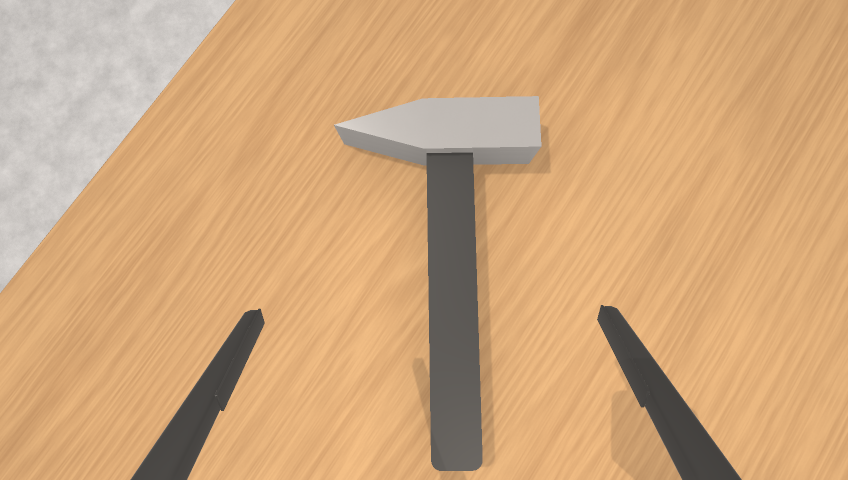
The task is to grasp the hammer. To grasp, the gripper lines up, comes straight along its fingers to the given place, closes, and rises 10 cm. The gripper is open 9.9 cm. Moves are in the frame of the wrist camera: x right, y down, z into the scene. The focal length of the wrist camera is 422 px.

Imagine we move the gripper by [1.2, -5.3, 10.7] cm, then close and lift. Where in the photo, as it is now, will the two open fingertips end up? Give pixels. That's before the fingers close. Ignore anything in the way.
[359, 183] and [540, 180]

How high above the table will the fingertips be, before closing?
1.0 cm

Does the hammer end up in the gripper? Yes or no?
Yes

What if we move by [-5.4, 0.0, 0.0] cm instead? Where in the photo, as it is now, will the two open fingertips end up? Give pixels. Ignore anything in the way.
[81, 315] and [415, 312]

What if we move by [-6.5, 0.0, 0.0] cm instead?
[42, 315] and [375, 312]

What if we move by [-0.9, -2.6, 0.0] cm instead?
[232, 226] and [568, 221]

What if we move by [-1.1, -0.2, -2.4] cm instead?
[179, 326] and [593, 322]

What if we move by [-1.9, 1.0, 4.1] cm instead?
[254, 322] and [506, 320]

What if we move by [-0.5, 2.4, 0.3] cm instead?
[250, 394] and [578, 391]

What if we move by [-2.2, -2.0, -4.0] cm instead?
[80, 249] and [572, 243]

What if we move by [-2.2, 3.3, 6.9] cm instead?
[272, 359] and [488, 357]
